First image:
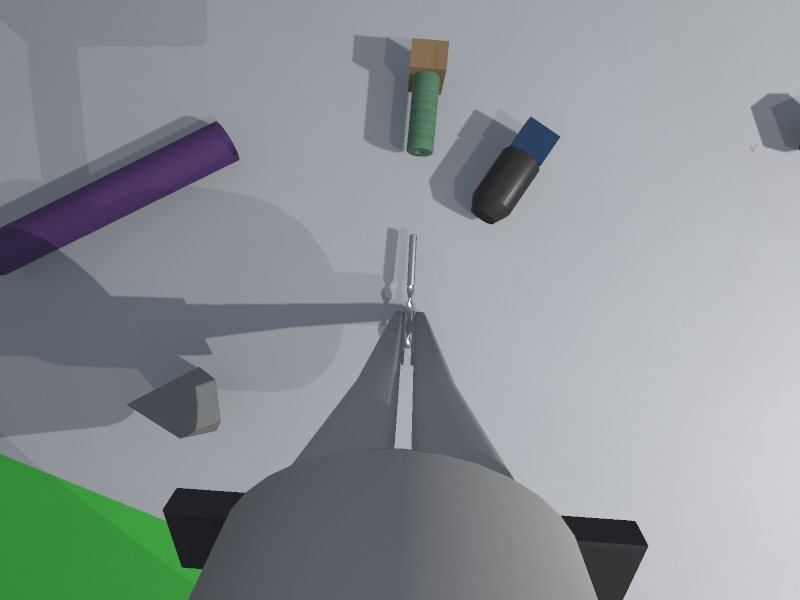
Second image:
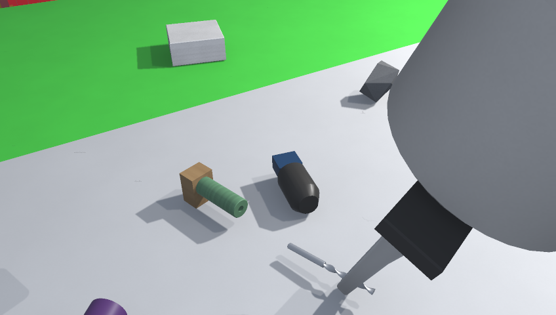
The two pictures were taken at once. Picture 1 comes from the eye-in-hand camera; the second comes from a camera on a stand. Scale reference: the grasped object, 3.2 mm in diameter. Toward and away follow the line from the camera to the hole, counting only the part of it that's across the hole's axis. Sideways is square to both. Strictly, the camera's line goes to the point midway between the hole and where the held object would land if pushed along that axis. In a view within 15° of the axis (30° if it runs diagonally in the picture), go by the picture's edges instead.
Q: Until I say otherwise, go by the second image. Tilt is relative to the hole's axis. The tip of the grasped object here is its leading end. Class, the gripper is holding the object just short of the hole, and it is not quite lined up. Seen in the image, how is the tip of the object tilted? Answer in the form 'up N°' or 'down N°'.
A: down 3°
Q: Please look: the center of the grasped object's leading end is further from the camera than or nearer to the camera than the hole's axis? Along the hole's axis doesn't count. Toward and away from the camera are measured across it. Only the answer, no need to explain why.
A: Further
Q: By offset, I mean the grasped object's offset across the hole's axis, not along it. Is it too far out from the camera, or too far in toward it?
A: Too far out from the camera, 4.8 mm.
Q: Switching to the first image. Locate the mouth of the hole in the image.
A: (419, 152)
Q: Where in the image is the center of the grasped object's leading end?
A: (413, 234)
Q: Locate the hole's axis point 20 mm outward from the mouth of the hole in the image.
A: (415, 200)
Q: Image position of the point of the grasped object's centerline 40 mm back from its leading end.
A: (408, 327)
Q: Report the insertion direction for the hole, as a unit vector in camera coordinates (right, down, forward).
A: [0.09, -1.00, -0.02]
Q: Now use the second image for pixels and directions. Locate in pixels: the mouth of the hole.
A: (240, 208)
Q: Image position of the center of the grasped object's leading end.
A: (288, 245)
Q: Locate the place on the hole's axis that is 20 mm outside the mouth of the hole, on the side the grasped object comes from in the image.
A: (268, 225)
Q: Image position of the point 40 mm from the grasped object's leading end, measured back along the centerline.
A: (356, 282)
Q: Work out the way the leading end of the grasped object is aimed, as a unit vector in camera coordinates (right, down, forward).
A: [-0.77, -0.33, 0.55]
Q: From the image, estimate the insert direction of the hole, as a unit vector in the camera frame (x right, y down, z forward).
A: [-0.74, -0.38, 0.55]
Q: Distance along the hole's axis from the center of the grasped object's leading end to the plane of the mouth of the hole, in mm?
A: 33.7 mm
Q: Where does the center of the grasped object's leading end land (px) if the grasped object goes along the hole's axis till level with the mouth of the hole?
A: (242, 215)
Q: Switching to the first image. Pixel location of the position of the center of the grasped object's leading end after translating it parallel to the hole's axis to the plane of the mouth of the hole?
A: (420, 156)
